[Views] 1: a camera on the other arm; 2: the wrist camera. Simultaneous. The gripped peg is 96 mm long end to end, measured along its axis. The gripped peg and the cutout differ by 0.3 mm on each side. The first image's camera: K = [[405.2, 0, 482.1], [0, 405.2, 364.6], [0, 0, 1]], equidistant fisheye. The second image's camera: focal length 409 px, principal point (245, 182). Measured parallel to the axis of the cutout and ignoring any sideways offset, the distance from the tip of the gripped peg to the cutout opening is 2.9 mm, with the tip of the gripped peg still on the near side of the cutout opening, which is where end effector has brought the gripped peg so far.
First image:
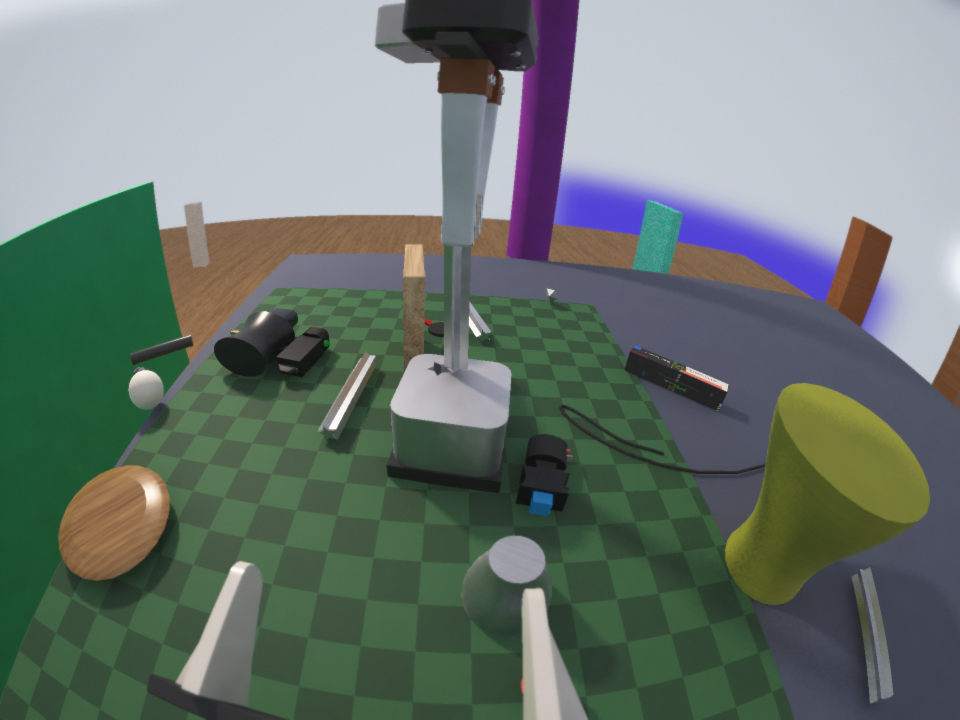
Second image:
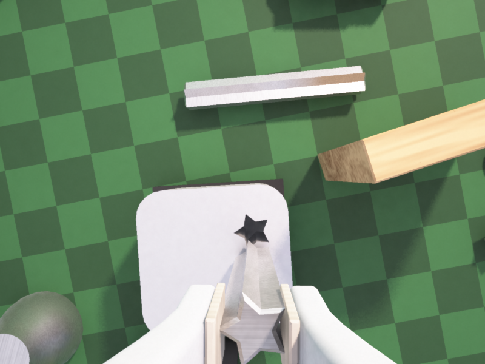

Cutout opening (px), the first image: (439, 368)
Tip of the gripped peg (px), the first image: (456, 366)
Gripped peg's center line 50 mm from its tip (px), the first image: (457, 291)
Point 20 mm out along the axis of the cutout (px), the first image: (440, 340)
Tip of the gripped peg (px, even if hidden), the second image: (253, 257)
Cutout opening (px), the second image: (252, 231)
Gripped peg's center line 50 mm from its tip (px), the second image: (253, 281)
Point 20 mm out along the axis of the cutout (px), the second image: (252, 238)
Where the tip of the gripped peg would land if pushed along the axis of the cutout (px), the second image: (253, 255)
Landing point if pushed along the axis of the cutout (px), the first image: (456, 370)
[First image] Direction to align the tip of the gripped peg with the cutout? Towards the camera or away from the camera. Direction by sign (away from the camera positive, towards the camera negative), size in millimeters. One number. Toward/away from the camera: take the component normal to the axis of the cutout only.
2
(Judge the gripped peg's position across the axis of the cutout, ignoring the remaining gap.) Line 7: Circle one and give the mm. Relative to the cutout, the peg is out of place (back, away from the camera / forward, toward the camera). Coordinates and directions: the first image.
Forward, toward the camera, 2 mm
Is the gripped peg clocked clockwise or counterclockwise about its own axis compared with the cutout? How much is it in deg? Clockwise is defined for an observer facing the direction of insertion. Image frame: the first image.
Clockwise, 4 degrees
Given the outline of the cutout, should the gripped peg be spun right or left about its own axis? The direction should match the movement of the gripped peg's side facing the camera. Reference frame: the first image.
Right
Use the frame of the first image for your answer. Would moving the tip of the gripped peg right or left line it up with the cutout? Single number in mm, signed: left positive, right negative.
11
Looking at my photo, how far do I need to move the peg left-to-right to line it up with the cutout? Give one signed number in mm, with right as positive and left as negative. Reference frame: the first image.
-11 mm
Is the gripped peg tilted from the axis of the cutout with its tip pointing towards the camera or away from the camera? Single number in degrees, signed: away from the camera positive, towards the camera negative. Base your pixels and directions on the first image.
-1
